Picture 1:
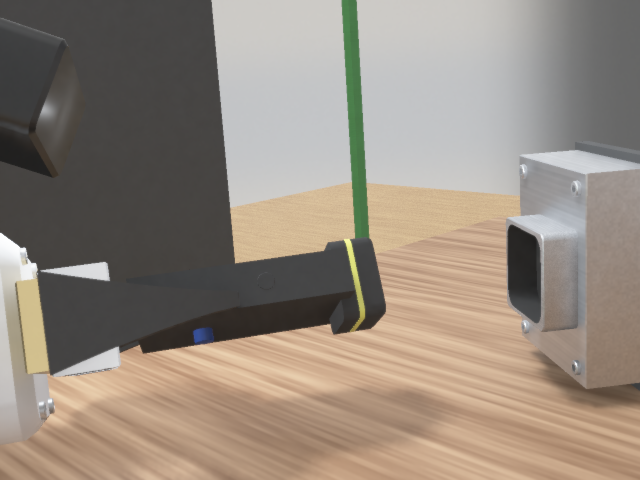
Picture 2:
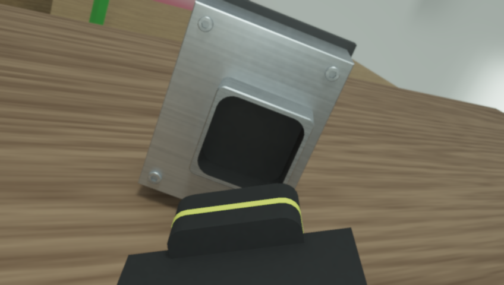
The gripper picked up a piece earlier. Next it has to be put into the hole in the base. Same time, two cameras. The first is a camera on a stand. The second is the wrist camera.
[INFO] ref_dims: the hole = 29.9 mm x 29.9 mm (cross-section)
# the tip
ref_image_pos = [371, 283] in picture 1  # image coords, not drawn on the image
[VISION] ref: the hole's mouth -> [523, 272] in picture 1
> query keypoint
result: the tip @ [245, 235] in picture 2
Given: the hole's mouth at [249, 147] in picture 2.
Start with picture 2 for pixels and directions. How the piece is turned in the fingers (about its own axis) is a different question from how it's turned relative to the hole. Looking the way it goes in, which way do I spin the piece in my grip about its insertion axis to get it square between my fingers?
Clockwise
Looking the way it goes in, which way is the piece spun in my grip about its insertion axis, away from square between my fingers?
Counterclockwise
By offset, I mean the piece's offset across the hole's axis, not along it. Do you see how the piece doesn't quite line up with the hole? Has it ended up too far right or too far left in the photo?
It's ended up too far right.
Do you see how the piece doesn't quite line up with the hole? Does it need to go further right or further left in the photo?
It needs to go further left.
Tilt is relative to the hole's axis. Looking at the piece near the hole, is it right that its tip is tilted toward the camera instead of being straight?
Yes
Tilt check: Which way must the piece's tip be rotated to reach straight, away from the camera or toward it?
The tip must be rotated 2° away from the camera.
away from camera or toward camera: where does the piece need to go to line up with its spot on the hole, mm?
away from camera, 1.8 mm
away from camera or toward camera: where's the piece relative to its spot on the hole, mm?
toward camera, 1.8 mm
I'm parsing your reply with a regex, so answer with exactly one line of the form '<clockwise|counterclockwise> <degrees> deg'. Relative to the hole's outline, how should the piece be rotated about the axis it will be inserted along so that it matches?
clockwise 30 deg
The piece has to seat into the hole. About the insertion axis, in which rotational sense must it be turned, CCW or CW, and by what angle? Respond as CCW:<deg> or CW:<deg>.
CW:30
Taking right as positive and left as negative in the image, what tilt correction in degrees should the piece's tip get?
3°
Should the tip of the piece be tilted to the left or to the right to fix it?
The tip should be tilted to the right.
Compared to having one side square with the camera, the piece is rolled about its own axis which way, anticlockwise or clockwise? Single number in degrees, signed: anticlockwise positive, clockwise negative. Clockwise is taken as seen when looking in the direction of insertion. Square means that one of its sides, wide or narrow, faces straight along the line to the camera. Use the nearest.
13
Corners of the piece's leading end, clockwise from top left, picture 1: [371, 235], [387, 310], [372, 328], [357, 258]
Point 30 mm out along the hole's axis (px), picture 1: [438, 281]
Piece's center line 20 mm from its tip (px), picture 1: [312, 292]
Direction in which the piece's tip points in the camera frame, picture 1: [0.97, -0.14, 0.18]
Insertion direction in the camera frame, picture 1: [0.99, -0.09, 0.12]
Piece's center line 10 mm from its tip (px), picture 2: [243, 265]
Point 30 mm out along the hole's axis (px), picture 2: [241, 191]
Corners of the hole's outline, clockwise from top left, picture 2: [222, 90], [309, 124], [275, 200], [193, 169]
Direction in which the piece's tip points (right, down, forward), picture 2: [0.02, -0.43, 0.90]
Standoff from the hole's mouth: 53.1 mm
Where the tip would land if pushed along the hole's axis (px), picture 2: [258, 144]
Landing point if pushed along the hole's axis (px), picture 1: [526, 267]
